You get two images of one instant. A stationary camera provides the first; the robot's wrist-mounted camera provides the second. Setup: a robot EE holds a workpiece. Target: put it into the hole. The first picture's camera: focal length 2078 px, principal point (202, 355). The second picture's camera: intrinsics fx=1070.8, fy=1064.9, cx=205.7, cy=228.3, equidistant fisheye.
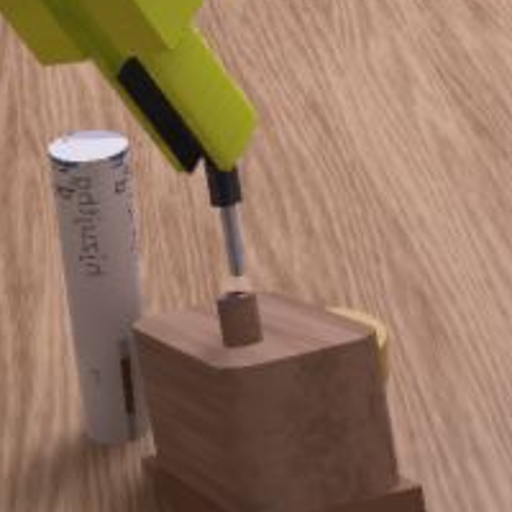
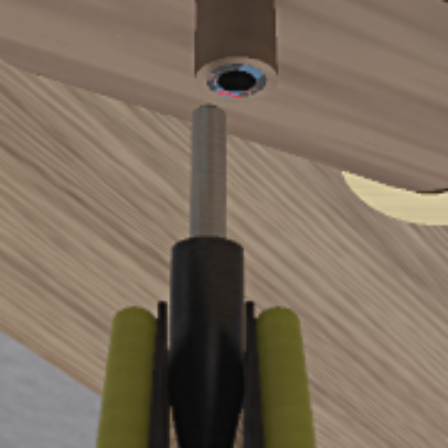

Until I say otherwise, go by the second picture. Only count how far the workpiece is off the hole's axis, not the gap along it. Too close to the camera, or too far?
Too close.
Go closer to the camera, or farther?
Farther.
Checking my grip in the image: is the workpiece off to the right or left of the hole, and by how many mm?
Left, 3.3 mm
